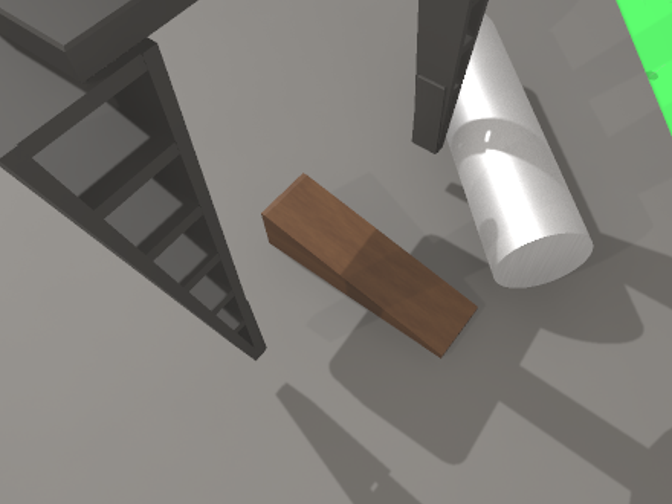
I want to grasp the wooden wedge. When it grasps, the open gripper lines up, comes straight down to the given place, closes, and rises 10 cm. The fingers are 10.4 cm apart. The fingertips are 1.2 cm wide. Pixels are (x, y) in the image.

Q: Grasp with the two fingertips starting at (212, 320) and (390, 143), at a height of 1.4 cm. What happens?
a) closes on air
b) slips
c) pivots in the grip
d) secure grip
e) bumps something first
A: d
